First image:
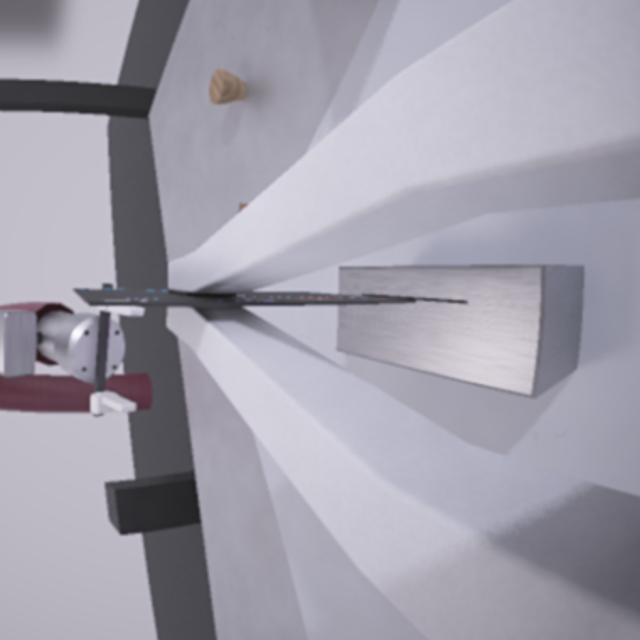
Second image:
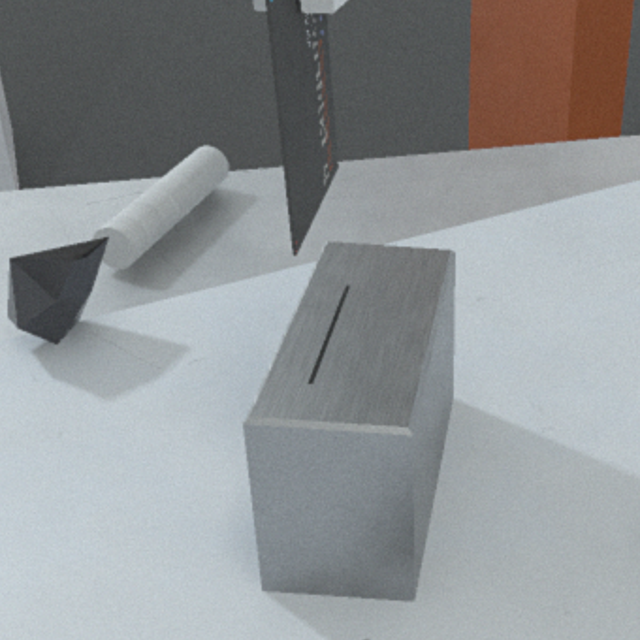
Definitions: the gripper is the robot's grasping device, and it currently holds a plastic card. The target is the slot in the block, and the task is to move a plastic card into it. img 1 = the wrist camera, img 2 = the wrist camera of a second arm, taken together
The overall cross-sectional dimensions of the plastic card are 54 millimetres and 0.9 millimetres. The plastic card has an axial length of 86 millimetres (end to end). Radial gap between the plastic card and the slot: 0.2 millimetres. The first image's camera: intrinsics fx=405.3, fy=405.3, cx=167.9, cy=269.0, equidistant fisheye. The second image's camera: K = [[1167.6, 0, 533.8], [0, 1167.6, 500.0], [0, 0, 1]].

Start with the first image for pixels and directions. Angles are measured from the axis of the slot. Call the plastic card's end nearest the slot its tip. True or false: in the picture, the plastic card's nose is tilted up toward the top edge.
False
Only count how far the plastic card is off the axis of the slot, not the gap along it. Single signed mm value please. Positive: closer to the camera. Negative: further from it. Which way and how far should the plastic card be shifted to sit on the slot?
-2.5
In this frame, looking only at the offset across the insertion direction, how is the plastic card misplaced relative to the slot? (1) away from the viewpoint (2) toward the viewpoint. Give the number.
2
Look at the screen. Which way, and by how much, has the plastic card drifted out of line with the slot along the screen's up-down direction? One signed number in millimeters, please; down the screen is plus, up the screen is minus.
-1.8 mm
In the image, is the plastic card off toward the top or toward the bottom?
Top
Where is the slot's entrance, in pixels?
(409, 298)
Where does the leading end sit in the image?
(353, 296)
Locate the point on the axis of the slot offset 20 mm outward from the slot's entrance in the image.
(374, 300)
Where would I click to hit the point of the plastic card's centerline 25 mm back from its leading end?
(291, 296)
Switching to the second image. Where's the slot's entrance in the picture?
(330, 331)
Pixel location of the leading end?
(317, 208)
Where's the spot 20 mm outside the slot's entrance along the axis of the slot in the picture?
(326, 261)
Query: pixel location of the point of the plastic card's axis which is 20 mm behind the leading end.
(310, 129)
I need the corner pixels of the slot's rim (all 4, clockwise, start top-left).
(345, 286), (349, 286), (313, 382), (308, 381)
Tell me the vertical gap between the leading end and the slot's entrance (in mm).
32.8
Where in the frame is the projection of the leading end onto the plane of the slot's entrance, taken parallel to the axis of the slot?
(324, 326)
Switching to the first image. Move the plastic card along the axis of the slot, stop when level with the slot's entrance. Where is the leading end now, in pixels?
(414, 293)
